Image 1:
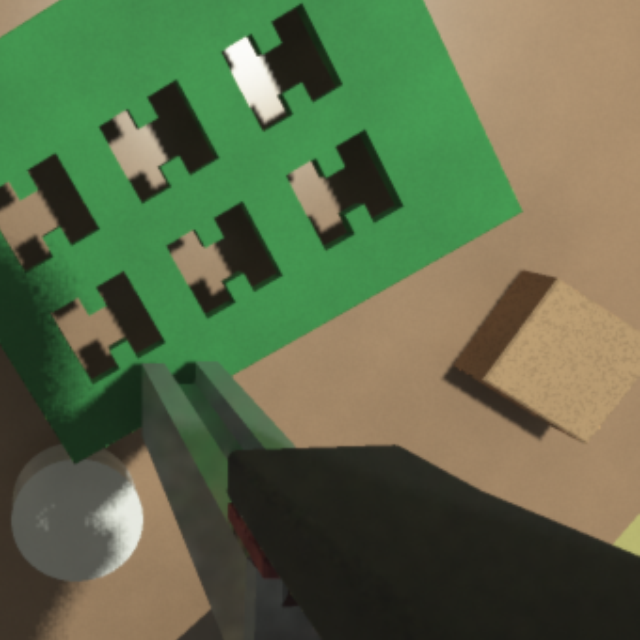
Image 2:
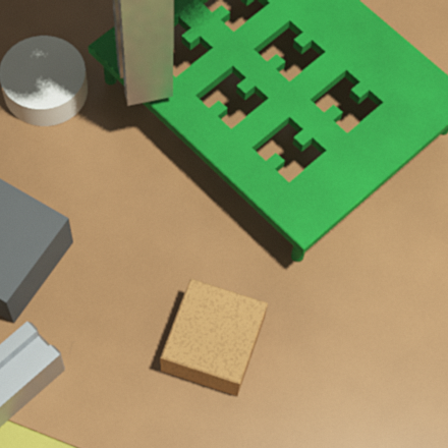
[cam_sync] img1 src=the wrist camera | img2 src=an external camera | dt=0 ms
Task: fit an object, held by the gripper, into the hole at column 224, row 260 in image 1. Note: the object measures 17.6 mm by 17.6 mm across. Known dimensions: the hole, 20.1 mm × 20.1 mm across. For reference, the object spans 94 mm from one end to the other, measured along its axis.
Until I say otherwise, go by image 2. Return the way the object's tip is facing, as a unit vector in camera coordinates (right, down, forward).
[-0.01, 0.33, 0.94]

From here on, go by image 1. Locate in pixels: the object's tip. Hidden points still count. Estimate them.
(178, 397)

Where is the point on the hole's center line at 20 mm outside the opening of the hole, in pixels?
(247, 273)

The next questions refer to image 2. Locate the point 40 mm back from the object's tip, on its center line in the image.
(142, 16)

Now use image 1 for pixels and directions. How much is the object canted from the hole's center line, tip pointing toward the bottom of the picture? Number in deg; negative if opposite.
0

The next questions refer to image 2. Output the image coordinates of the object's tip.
(145, 83)

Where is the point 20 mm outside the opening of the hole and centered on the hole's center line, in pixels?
(234, 65)

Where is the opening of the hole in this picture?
(232, 96)

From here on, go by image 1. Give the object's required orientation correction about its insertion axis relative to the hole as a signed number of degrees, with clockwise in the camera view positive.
-29°

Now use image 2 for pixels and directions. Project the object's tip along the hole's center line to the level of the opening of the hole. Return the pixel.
(145, 88)

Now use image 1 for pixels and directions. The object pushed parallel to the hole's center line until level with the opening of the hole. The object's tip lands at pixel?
(175, 393)

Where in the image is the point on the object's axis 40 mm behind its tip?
(217, 460)

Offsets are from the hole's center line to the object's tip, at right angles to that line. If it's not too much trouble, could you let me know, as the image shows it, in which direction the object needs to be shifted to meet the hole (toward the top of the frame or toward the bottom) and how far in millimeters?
Toward the top of the frame, 32 mm

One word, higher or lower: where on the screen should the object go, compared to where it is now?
higher
